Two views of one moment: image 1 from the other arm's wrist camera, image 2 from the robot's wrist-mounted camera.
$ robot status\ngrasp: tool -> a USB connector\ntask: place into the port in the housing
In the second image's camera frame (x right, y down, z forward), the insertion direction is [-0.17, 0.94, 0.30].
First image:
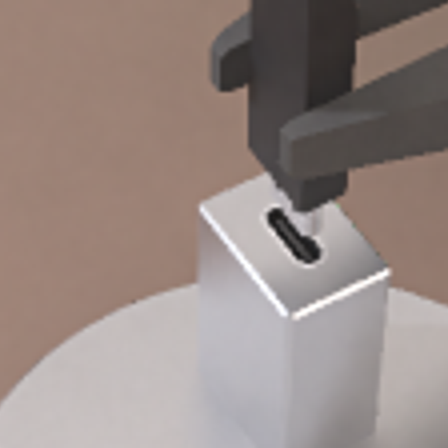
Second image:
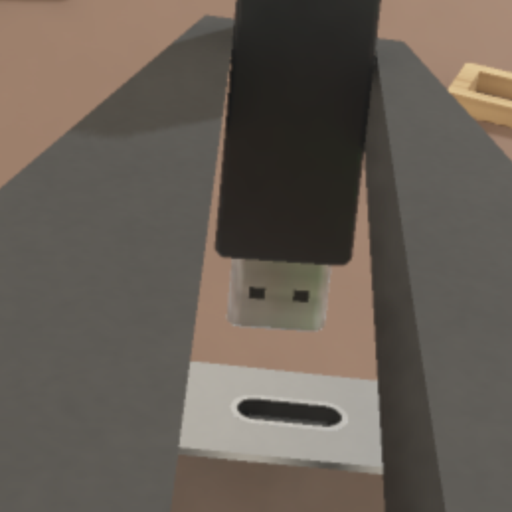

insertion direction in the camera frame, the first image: [0.05, 0.65, 0.76]
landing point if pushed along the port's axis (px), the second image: x=263, y=400
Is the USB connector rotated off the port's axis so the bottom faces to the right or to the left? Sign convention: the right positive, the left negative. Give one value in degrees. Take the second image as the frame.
3
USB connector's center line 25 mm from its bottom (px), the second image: x=303, y=42
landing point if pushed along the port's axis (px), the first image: x=293, y=254
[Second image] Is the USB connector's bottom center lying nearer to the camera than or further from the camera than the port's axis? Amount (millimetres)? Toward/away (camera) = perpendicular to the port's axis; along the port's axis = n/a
further, 1.4 mm
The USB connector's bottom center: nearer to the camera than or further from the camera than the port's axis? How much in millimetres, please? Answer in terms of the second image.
further, 1.4 mm
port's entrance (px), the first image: x=293, y=235
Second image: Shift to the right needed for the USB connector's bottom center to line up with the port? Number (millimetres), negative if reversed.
2.3
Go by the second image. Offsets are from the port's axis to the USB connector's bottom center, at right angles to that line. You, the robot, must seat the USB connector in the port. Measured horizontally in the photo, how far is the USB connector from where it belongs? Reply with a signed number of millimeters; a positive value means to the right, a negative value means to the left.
-2.3 mm
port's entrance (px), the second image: x=289, y=412
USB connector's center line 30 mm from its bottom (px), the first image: x=302, y=32
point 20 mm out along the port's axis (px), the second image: x=323, y=201
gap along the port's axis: 7.5 mm
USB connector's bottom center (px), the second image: x=275, y=323
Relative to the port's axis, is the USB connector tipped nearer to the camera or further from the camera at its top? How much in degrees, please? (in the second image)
further, 2°
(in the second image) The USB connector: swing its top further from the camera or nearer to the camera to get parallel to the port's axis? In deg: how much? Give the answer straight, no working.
nearer, 2°
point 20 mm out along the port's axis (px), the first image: x=299, y=115
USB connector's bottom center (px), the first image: x=295, y=210
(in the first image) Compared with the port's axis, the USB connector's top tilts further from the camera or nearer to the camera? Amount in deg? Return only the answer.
nearer, 4°
